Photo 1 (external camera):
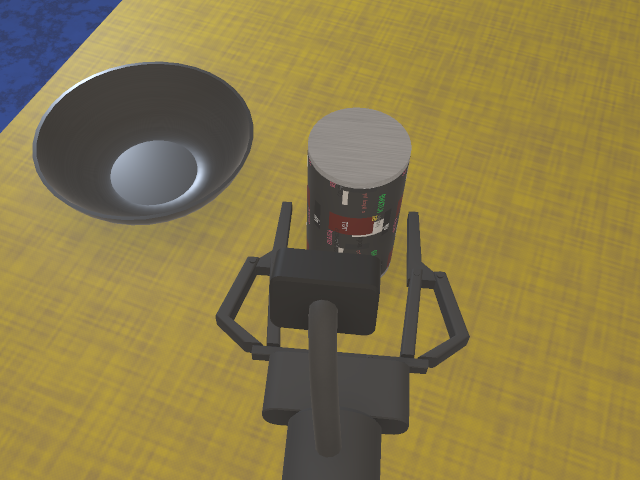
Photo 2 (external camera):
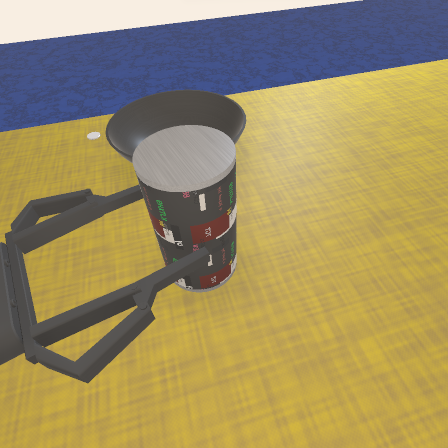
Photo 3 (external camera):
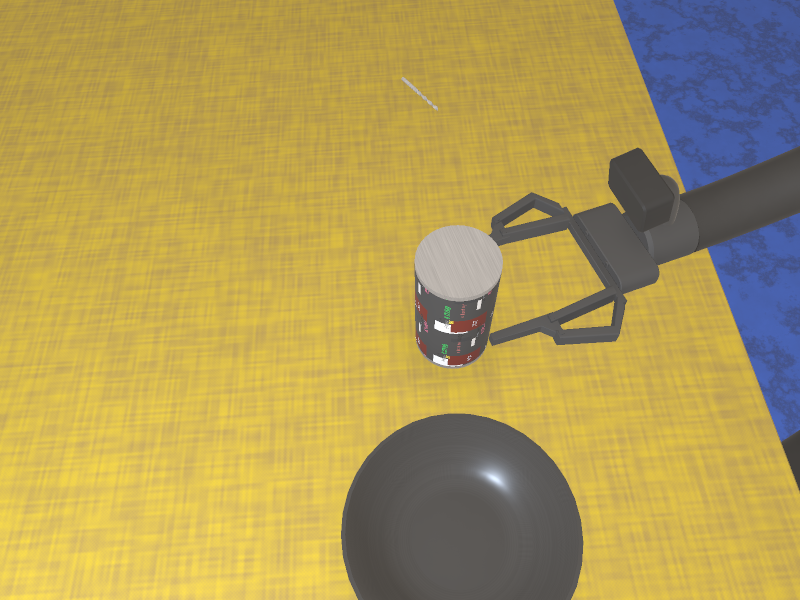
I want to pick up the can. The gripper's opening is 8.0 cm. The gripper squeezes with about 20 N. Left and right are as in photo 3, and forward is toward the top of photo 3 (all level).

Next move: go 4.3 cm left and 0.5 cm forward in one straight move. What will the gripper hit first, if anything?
The can
